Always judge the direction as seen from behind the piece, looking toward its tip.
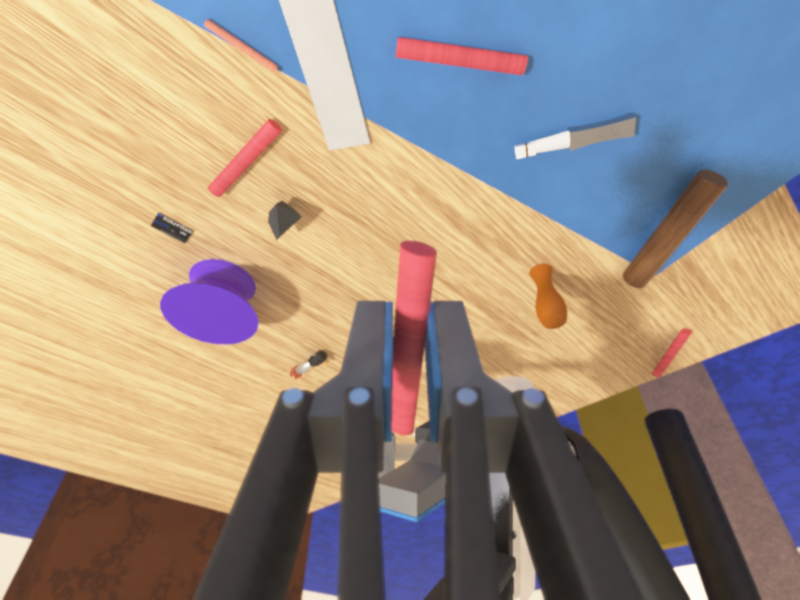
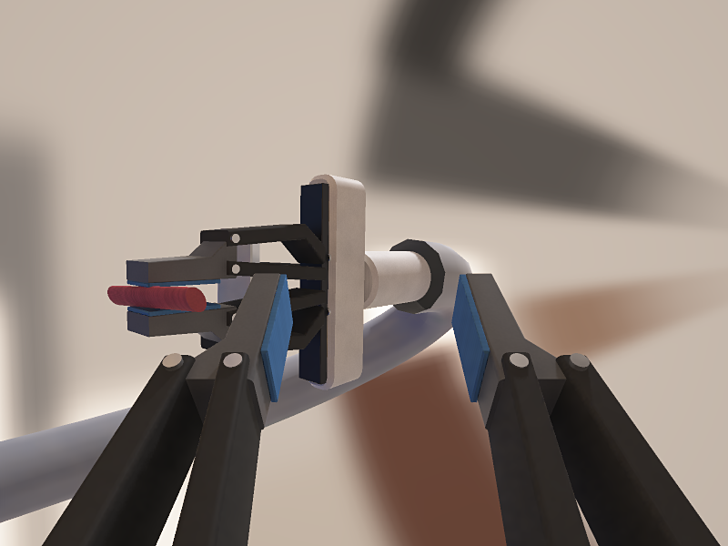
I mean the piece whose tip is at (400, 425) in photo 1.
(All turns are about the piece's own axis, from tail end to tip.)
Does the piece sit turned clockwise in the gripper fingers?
Yes

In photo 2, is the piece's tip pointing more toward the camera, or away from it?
Toward
